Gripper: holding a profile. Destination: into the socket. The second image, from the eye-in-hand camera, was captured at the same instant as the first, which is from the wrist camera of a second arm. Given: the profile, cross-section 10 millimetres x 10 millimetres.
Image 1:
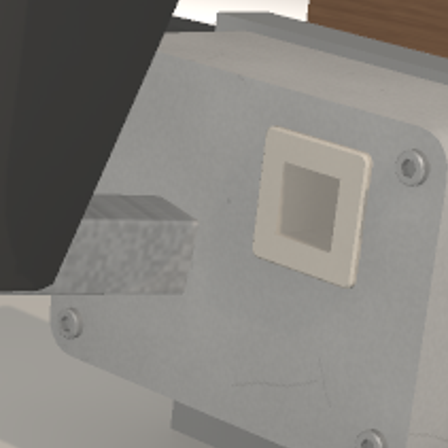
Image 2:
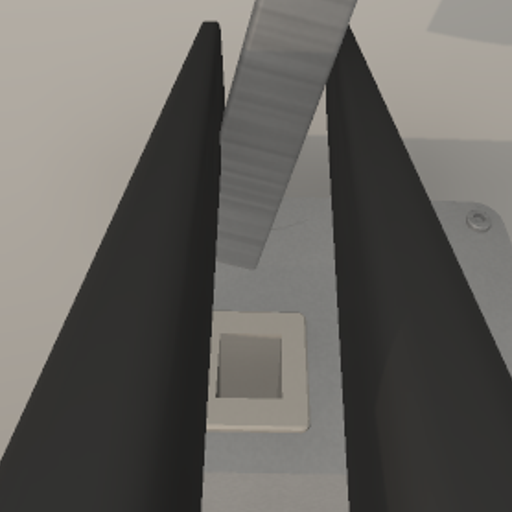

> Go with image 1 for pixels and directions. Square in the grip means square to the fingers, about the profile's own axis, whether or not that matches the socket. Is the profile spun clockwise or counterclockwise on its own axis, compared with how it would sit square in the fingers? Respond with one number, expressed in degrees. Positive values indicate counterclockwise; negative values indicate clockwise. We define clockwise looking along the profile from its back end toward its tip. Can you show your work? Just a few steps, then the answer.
Across its tip, its midline runs from [162, 281] to [178, 207]
Square in the fingers, that would run from [164, 282] to [176, 206]
So it's rolled about 6° clockwise
Final answer: -6
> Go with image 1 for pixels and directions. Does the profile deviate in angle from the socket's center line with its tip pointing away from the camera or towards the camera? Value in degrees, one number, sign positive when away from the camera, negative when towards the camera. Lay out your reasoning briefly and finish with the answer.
If it were straight, the profile would be seen about 46° from end-on
It's seen about 55° from end-on
Its back end leans 55 - 46 = 9° away from the camera, so its tip points towards the camera
Final answer: -9
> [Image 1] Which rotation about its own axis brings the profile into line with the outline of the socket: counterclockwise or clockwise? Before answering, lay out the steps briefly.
Across its tip, its midline runs from [162, 281] to [178, 207]
Matched to the socket, that would run from [164, 282] to [176, 206]
So it's rolled about 6° clockwise
Final answer: Counterclockwise
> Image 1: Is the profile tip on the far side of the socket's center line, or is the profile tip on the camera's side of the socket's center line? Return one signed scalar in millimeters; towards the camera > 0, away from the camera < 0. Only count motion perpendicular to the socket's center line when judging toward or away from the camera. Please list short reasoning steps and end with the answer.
Image 1: tip at [170, 244], socket at [307, 207]
Image 2: tip at [227, 231], socket at [249, 364]
Let g be the gap along the axis, d the offset away from image 1's camera, and s the offset downward in image 1
s ≈ 2.7 mm
In image 1 it looks 17.9 mm out along the axis: 0.67 g + 0.75 d - 0.01 s = 17.9
In image 2 it looks -4.0 mm across the axis (right is positive): 0.94 d - 0.35 s = -4.0
Solving: g = 30.4 mm, d = -3.3 mm
Final answer: 3.3
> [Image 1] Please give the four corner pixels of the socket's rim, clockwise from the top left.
[284, 161], [340, 179], [330, 253], [275, 234]
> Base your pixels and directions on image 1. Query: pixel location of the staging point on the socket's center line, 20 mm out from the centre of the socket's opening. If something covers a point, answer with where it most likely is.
[207, 219]
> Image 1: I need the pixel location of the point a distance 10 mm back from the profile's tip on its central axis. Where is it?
[104, 243]
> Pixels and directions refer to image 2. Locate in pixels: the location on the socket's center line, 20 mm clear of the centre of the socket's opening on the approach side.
[252, 287]
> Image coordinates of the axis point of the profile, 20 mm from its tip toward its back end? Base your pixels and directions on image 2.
[257, 138]
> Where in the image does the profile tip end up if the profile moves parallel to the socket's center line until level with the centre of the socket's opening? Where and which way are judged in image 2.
[226, 355]
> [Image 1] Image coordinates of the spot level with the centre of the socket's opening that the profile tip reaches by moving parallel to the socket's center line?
[327, 224]
